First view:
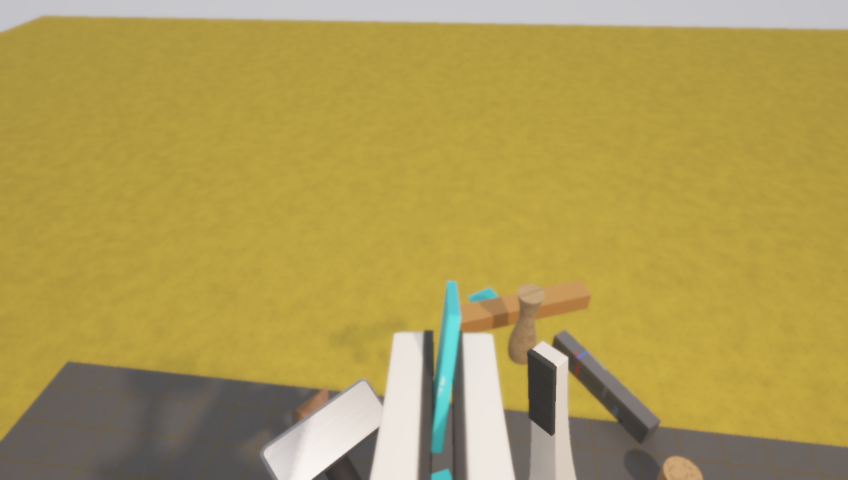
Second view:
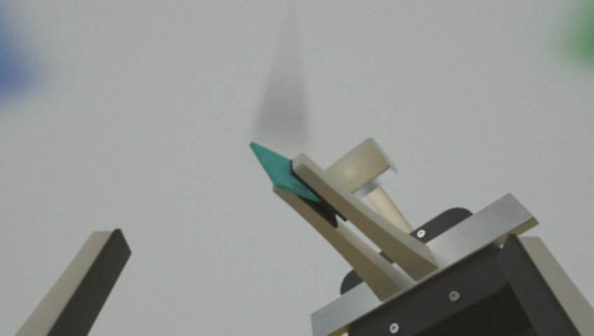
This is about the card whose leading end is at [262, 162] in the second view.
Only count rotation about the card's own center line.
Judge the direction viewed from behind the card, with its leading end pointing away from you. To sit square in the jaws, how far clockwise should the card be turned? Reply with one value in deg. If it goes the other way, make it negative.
-7
